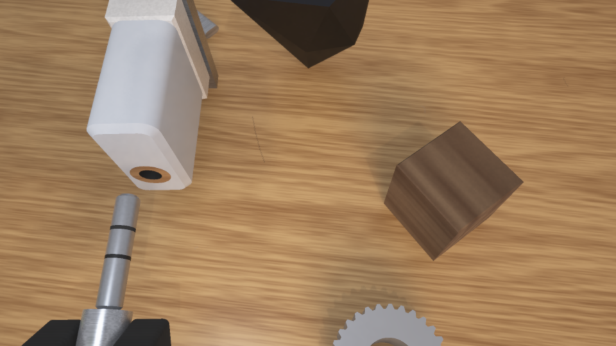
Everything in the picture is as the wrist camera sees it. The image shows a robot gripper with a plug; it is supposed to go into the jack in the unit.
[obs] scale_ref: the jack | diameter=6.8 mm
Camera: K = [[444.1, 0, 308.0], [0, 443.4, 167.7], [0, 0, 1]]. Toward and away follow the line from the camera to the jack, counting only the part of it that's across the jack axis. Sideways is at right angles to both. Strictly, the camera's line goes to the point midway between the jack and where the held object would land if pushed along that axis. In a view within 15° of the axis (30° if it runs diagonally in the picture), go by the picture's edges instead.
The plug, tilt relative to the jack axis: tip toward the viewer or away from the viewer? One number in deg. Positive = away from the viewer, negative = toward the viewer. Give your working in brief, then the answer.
If it were straight, the plug would be seen about 69° from end-on
It's seen about 73° from end-on
Its back end leans 73 - 69 = 4° away from the viewer, so its tip points toward the viewer
Answer: -4
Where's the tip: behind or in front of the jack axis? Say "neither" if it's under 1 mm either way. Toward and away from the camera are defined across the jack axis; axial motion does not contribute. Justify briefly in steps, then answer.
Tip at [128, 196], jack at [150, 174]
Gap along the axis ≈ 11.0 mm
Pushed straight in, it lands at [135, 160]
Its miss has a component of 12.1 px toward the viewer
Scale that way ≈ 1.43 px/mm
Offset = 12.1 / 1.43 = 8.5 mm
Answer: in front
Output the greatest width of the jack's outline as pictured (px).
24
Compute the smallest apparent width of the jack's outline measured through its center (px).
9
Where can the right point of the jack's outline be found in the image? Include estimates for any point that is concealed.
[162, 176]
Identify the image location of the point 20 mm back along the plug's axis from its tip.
[115, 270]
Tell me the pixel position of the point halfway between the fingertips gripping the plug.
[110, 336]
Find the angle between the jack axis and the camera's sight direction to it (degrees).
66
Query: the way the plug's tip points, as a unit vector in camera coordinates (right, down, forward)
[0.01, -0.92, 0.39]
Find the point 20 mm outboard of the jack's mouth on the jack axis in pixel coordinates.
[139, 238]
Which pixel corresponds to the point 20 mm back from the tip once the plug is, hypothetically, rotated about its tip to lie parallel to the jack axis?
[115, 269]
